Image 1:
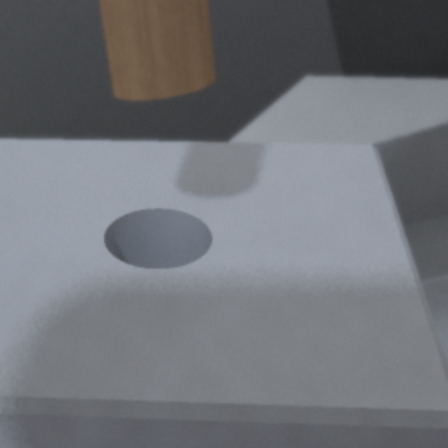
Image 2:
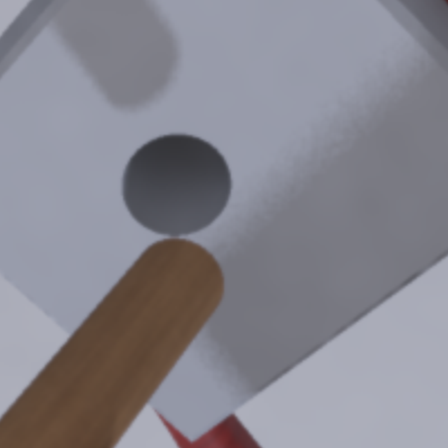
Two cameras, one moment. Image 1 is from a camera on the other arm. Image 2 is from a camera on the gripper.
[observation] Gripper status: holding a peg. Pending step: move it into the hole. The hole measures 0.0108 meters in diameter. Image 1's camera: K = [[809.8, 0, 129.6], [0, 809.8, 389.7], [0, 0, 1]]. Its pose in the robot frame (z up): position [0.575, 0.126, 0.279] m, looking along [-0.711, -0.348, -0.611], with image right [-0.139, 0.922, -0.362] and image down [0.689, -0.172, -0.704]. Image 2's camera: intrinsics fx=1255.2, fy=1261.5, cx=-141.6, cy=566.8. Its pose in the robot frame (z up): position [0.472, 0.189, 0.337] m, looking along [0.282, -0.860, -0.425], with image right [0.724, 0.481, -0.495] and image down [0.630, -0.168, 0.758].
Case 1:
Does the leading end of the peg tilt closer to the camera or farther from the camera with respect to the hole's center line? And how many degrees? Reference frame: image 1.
closer, 11.4 degrees
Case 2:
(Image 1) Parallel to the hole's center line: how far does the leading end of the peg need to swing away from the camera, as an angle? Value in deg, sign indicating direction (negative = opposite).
11.4
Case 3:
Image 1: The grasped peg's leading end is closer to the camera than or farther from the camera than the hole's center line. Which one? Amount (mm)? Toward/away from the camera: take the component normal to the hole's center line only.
closer, 2.6 mm
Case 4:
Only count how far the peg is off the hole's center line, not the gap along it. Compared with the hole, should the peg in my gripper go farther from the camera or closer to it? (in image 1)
It should go farther from the camera.
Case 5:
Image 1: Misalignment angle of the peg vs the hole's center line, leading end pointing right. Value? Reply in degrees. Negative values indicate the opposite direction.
8.2
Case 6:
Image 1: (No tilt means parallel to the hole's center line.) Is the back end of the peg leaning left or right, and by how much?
Left, 8.2°
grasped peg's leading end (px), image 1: [164, 86]
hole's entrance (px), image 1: [158, 237]
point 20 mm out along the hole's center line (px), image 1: [160, 30]
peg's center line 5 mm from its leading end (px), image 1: [156, 21]
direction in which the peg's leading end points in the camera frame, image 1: [0.15, 0.84, 0.53]
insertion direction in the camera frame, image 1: [0.01, 0.72, 0.69]
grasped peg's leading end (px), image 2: [178, 281]
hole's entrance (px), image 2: [175, 186]
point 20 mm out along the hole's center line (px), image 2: [149, 285]
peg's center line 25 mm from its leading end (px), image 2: [65, 423]
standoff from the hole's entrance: 16.5 mm
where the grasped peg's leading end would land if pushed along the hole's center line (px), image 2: [197, 200]
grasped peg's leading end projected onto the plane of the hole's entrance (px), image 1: [161, 252]
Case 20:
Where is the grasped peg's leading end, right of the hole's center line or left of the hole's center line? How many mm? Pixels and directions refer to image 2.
right, 2.4 mm
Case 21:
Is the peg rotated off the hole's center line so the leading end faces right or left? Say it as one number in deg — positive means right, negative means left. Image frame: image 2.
13.9
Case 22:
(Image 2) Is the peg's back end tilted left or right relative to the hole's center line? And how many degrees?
left, 13.9 degrees
